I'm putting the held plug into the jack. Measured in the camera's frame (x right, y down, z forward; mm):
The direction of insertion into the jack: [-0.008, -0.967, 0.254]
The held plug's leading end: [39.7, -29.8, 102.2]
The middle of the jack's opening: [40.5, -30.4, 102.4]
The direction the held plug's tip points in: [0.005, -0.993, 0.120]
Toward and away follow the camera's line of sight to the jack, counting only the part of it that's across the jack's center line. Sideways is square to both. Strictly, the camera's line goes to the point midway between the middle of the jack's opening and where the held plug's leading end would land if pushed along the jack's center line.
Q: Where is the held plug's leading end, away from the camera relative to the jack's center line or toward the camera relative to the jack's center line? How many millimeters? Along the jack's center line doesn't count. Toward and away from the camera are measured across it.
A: 0.4 mm toward
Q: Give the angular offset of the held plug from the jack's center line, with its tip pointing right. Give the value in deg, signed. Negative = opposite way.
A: 4
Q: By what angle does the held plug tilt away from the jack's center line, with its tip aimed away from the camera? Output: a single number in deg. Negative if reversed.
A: -7
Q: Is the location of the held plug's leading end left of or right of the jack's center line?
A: left
